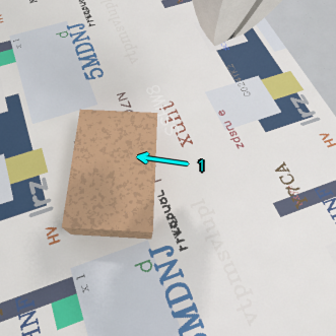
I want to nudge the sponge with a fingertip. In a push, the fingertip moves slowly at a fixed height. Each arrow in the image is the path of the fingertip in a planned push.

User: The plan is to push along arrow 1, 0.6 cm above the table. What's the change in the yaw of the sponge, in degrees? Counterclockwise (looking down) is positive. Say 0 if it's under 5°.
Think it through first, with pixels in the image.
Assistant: The push goes from (187, 163) to (138, 156).
In the image, it goes mostly left.
The center of mass is at (114, 172). Projected to the push's height, it's at (115, 176).
The push's line passes above the center of mass.
Pushing left, above the center of mass, turns it counterclockwise.
Answer: 26
